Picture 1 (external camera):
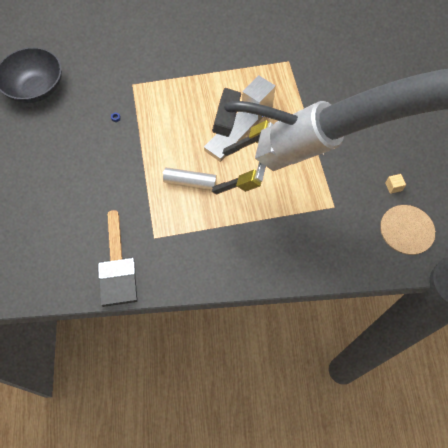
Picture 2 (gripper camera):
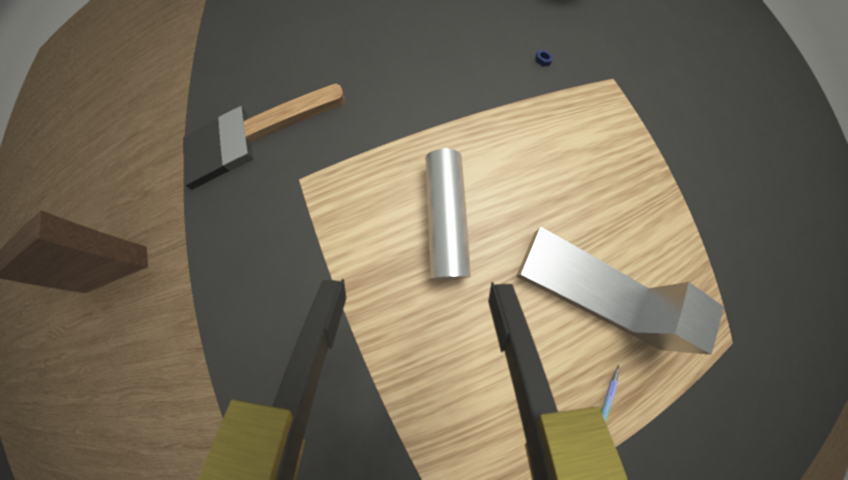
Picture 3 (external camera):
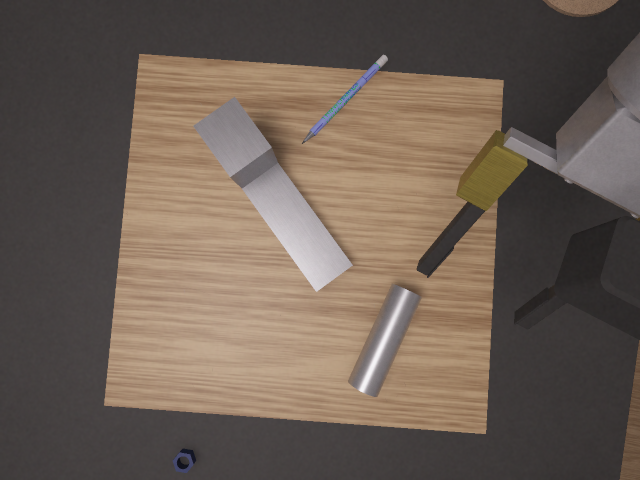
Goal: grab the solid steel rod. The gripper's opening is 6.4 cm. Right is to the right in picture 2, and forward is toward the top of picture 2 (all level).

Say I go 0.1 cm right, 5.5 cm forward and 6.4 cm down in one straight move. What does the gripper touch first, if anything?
Nothing
